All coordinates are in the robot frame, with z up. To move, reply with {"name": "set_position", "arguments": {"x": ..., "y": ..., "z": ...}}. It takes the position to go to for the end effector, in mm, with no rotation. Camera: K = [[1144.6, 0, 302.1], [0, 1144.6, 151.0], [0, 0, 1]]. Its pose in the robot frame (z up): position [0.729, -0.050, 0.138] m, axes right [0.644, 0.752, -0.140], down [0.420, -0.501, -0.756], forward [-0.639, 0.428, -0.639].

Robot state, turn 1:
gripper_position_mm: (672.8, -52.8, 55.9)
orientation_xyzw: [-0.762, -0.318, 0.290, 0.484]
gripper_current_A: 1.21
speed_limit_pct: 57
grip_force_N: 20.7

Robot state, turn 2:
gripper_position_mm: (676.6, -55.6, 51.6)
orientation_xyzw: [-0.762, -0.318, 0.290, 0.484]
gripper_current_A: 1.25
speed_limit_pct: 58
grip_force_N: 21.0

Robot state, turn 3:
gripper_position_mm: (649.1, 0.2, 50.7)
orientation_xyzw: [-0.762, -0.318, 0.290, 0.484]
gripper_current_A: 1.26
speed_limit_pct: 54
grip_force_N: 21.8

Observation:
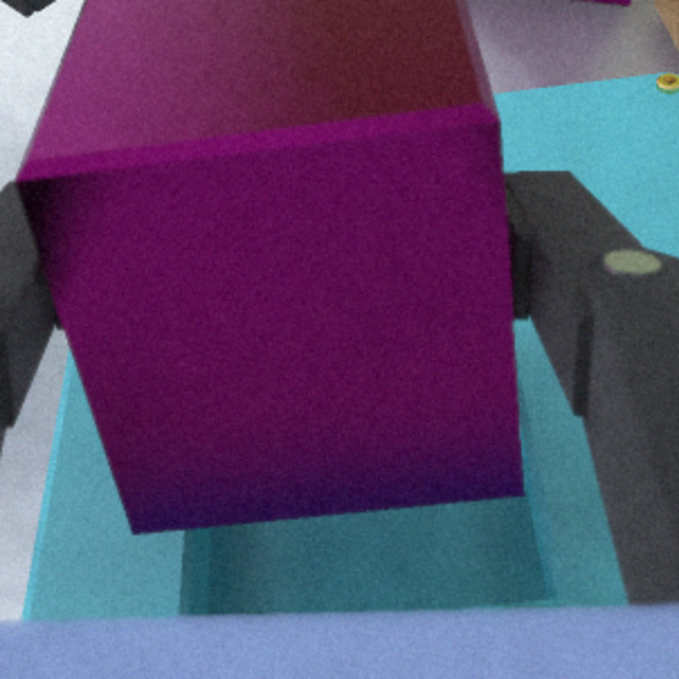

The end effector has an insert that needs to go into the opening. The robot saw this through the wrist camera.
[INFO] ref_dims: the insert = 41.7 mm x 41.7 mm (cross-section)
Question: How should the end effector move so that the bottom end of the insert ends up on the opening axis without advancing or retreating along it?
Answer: {"name": "set_position", "arguments": {"x": 652.3, "y": 1.1, "z": 50.7}}
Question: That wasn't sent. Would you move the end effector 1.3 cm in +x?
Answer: {"name": "set_position", "arguments": {"x": 662.1, "y": 0.2, "z": 50.7}}
